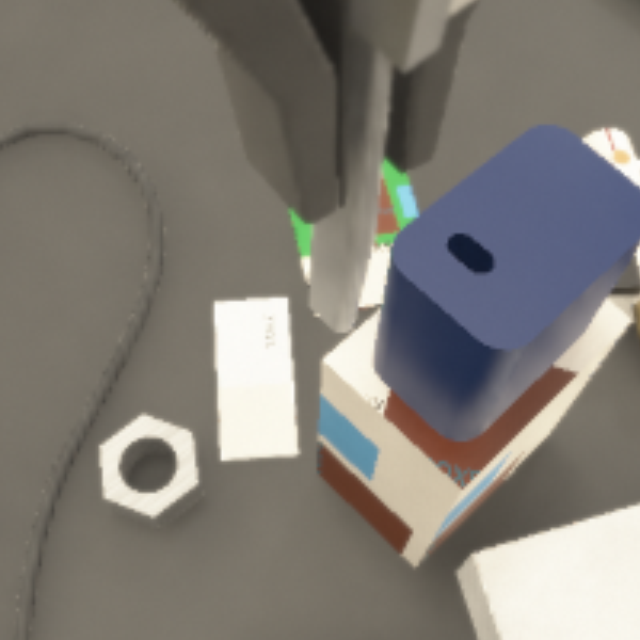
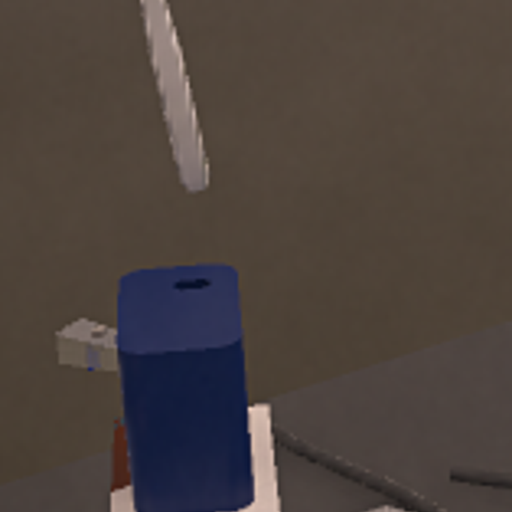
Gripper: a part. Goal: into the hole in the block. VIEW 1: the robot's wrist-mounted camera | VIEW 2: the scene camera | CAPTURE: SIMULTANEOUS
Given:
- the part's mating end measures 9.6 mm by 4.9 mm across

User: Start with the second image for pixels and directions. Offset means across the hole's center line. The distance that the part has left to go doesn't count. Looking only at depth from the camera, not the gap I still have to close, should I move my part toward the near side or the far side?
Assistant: Toward the near side.
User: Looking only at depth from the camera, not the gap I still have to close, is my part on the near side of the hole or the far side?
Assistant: It's on the far side.
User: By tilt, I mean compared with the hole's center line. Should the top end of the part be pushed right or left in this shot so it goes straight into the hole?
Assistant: Right.
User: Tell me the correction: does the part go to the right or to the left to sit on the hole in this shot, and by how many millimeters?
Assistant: To the left, 4.3 millimeters
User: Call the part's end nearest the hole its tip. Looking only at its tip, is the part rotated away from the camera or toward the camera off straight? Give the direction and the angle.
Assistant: Toward the camera, 8°
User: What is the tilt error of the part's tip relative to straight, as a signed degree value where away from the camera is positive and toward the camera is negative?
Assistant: -8°
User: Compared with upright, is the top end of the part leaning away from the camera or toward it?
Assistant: away
